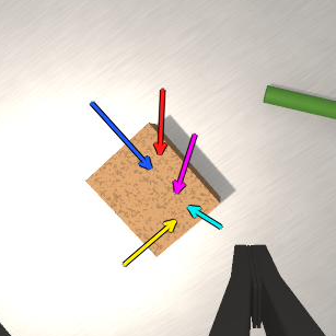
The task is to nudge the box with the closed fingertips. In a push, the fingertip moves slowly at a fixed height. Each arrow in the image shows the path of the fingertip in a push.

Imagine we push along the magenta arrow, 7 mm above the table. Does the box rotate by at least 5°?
Yes.
